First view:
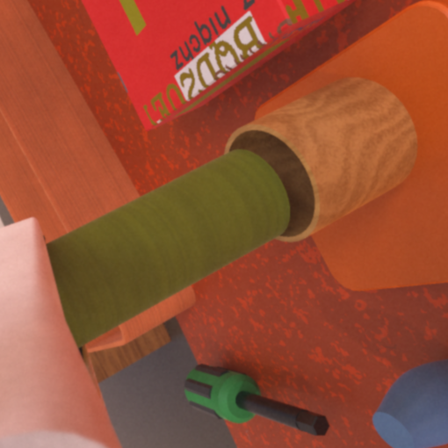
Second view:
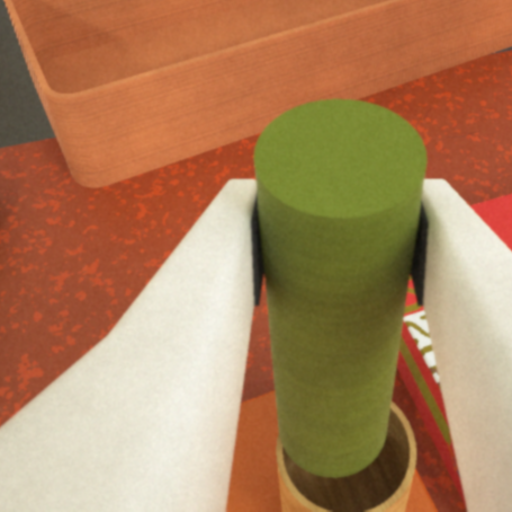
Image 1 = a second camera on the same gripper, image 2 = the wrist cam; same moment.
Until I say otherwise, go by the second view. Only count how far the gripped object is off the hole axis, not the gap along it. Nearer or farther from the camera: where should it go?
nearer
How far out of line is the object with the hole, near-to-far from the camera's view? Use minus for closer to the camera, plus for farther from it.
+5.6 mm
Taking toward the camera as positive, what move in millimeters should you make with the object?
5.6 mm
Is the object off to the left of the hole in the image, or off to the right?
It's off to the left.
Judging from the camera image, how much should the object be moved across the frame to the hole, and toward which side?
3.6 mm toward the right
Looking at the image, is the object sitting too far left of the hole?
Yes
